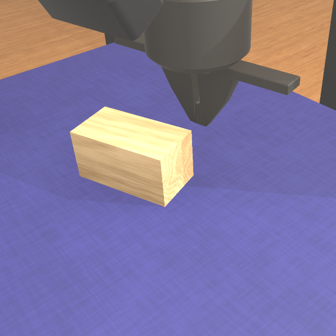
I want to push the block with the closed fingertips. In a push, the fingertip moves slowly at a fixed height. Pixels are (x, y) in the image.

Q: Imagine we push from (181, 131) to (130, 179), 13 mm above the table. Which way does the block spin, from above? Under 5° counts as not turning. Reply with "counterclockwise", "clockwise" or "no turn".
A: clockwise
